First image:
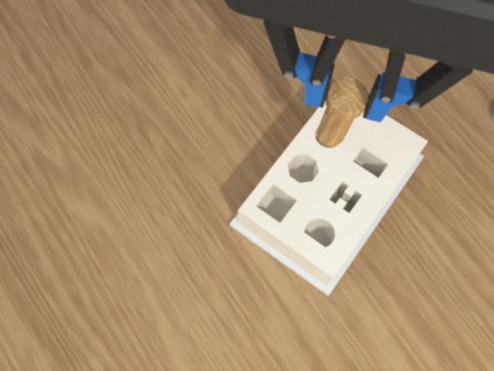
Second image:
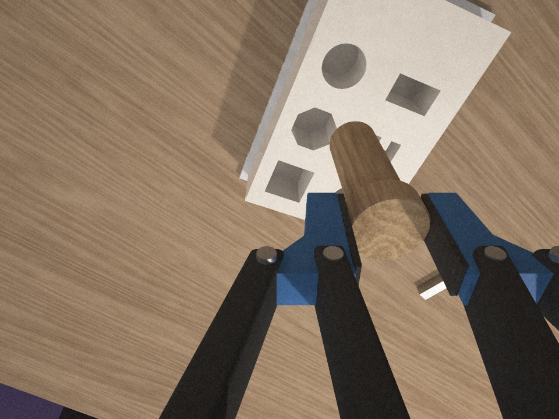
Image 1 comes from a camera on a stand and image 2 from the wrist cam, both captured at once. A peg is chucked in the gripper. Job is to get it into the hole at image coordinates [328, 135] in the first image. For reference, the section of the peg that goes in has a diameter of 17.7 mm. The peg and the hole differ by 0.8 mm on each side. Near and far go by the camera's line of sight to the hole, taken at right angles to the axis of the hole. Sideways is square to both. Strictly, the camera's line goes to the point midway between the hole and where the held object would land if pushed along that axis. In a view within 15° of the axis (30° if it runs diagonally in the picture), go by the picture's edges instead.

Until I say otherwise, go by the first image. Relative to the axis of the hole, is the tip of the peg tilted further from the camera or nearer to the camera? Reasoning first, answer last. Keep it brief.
Tip at (330, 133)
50 mm back along its center line: (347, 97)
If it were straight, that would be at (344, 93)
The difference has a component of 2.1 px nearer to the camera
At about 1.58 px/mm, that's 2.1 / 1.58 = 1.3 mm
Its back end leans asin(1.3 / 50) = 1° that way, so its tip points further from the camera
=> Further

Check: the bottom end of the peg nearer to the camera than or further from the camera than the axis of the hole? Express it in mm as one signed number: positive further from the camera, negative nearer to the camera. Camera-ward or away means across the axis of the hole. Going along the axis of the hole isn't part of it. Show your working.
The first image: tip at (330, 133), hole at (328, 135)
The second image: tip at (352, 142), hole at (344, 66)
Let g be the gap along the axis, d the offset away from the first image's camera, and s the offset to the right in the first image
s ≈ 1.1 mm
In the first image it looks 1.5 mm out along the axis: 0.46 g + 0.89 d = 1.5
In the second image it looks 26.0 mm out along the axis: 0.3 g - 0.77 d + 0.56 s = 26.0
Solving: g = 38.2 mm, d = -18.1 mm
=> -18.1

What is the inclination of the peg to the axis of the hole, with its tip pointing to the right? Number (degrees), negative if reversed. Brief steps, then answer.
Tip at (330, 133)
50 mm back along its center line: (347, 97)
If it were straight, that would be at (344, 93)
The difference has a component of 4.0 px to the right
At about 1.82 px/mm, that's 4.0 / 1.82 = 2.2 mm
Its back end leans asin(2.2 / 50) = 3° that way, so its tip points to the left
=> -3
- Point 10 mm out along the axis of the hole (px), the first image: (330, 128)
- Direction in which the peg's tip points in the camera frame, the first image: [-0.05, 0.32, 0.95]
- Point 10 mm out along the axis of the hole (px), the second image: (347, 73)
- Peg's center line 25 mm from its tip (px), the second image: (367, 177)
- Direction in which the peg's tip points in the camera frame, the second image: [-0.04, -0.59, 0.81]
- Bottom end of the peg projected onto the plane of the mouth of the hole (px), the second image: (339, 106)
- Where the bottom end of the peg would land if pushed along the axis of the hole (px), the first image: (322, 157)
